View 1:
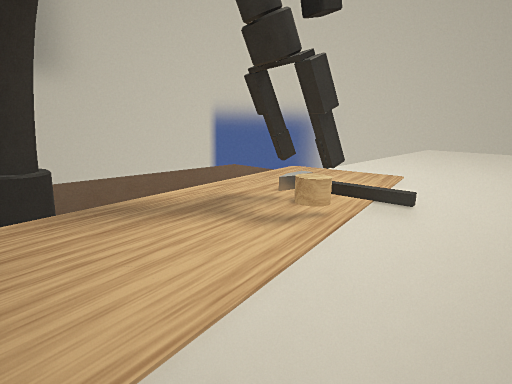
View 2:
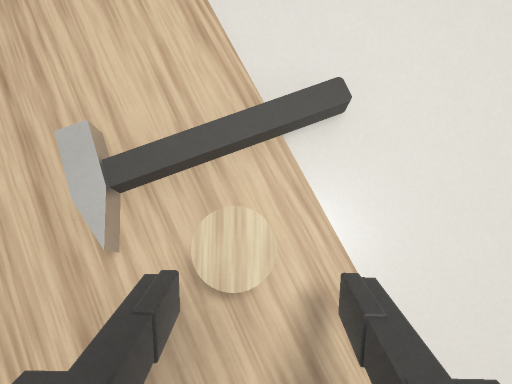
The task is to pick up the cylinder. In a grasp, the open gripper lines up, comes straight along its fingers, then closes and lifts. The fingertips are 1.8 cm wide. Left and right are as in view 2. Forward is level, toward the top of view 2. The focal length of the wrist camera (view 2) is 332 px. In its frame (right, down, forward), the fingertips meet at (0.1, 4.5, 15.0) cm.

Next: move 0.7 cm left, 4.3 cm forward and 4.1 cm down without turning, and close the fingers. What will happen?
It's held firmly, and lifts cleanly.

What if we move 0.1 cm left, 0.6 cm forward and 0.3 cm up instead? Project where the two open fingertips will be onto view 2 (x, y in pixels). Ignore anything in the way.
(177, 276) and (338, 279)

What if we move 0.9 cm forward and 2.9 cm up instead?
(163, 269) and (355, 272)

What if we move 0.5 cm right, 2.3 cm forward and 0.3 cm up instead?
(191, 240) and (348, 242)

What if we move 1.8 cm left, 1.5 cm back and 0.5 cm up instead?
(133, 329) and (302, 332)

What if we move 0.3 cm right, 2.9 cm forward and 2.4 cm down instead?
(198, 234) and (331, 235)

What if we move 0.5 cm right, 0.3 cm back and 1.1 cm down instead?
(196, 296) and (345, 299)

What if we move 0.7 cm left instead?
(164, 291) and (323, 294)

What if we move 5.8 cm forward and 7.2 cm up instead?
(131, 90) and (386, 92)
